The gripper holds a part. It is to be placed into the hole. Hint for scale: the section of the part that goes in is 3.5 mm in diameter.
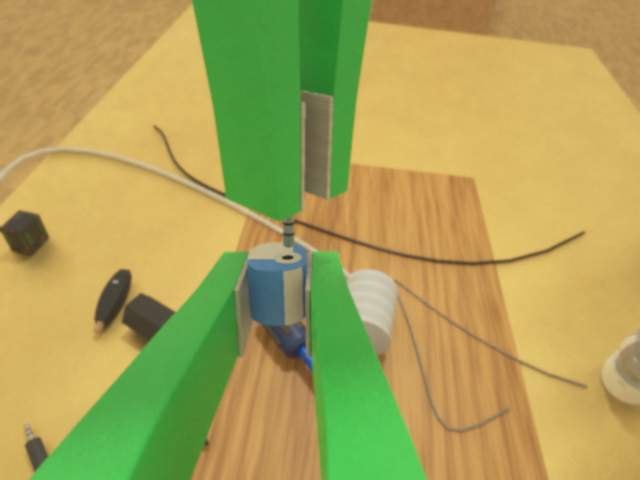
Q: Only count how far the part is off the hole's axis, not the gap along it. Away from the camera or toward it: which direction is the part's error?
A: Away from the camera.
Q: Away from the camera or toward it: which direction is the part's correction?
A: Toward the camera.
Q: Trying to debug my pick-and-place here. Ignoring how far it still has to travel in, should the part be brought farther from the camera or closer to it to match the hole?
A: Closer
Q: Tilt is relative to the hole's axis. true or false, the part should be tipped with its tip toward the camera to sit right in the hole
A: true
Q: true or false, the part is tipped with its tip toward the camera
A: false
